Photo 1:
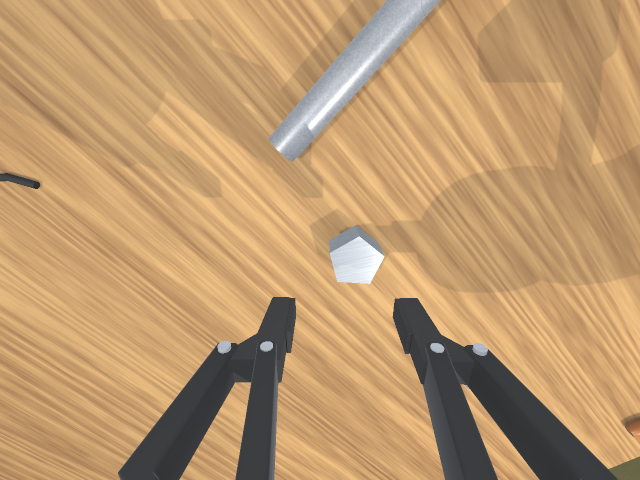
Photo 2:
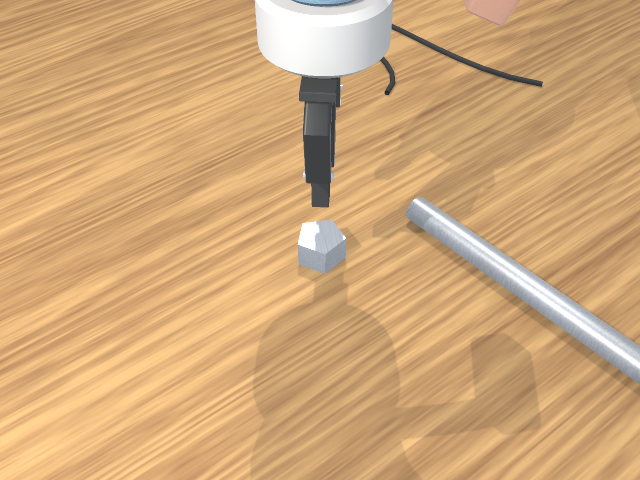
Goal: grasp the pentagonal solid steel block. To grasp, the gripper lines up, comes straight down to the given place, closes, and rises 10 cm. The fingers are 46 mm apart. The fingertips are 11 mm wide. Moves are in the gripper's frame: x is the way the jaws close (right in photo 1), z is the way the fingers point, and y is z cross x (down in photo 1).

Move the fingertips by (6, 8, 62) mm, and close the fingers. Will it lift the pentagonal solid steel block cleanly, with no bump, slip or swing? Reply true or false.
true
